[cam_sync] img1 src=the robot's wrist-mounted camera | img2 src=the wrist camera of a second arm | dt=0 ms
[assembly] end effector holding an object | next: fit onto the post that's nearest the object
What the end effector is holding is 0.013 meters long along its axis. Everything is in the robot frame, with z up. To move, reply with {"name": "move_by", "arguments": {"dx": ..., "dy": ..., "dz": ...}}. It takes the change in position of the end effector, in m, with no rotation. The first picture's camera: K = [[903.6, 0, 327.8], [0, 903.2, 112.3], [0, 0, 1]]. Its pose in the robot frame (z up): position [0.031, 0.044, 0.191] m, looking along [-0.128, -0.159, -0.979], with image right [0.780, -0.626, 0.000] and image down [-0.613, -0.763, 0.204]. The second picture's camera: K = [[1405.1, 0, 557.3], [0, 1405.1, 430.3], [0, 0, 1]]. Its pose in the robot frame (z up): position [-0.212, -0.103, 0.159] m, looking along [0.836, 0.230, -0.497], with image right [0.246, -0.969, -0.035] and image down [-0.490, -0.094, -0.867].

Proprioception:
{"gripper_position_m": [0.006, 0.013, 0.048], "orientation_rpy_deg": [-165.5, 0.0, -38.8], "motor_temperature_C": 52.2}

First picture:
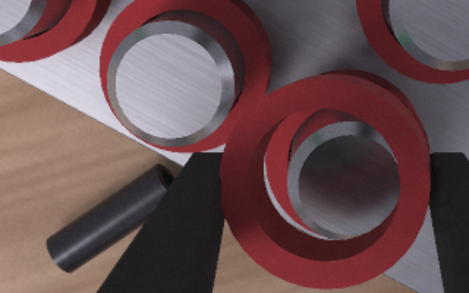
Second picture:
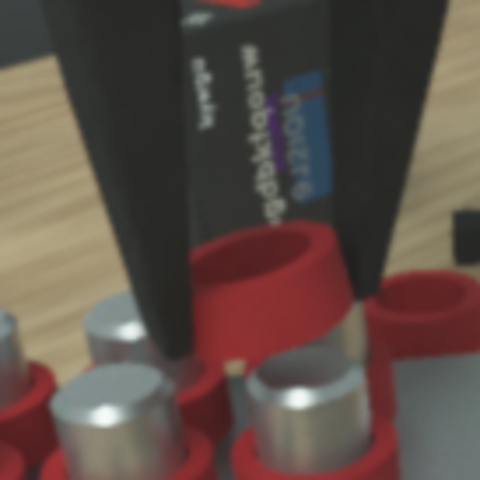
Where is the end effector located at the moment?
[0.006, 0.013, 0.048]

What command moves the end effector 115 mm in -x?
{"name": "move_by", "arguments": {"dx": -0.115, "dy": 0.000, "dz": 0.000}}
